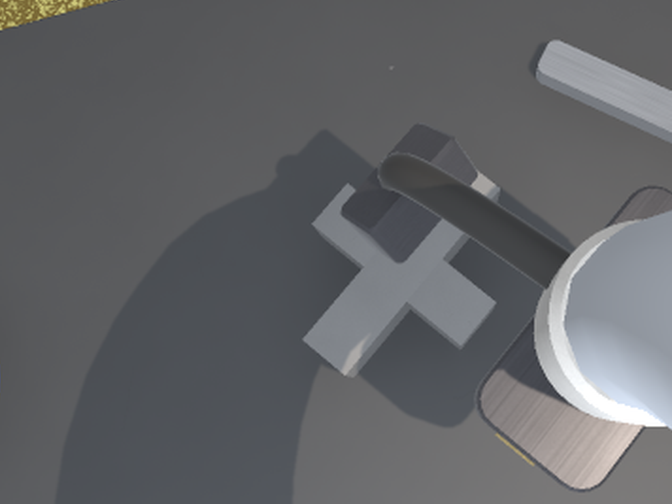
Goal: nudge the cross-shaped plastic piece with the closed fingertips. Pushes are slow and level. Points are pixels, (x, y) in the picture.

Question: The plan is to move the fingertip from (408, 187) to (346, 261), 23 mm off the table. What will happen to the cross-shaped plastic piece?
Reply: It slides, and turns counterclockwise by about 35° (seen from above).
